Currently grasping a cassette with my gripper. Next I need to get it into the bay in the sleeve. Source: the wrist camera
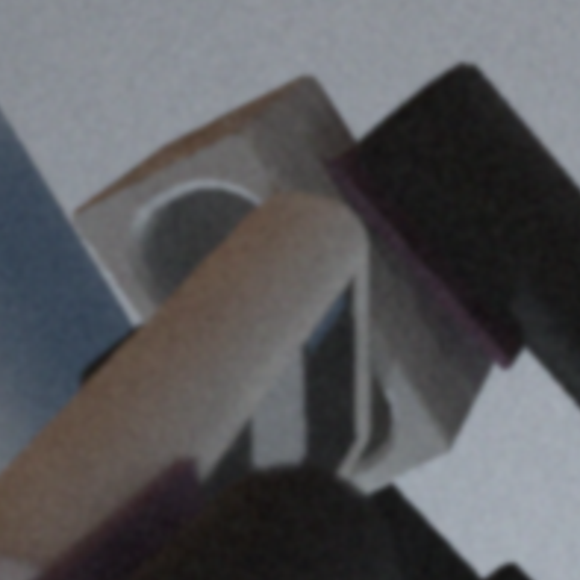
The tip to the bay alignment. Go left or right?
Left
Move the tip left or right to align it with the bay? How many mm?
Left, 4.8 mm
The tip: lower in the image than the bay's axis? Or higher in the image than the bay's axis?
Higher
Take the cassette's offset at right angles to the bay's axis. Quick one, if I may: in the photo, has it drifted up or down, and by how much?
Up, 1.0 mm
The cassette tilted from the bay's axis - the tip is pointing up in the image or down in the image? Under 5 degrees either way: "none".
none
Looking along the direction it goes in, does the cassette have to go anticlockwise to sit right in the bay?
Yes
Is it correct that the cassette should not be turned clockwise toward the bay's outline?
Yes
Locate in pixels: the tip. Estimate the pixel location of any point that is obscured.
(312, 331)
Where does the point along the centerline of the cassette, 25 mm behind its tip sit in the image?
(224, 451)
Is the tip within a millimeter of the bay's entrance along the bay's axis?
Yes
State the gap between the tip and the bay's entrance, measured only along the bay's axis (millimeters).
0.6 mm
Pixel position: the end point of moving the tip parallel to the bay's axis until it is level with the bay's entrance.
(314, 328)
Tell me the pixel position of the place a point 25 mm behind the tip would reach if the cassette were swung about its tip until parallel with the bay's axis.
(224, 443)
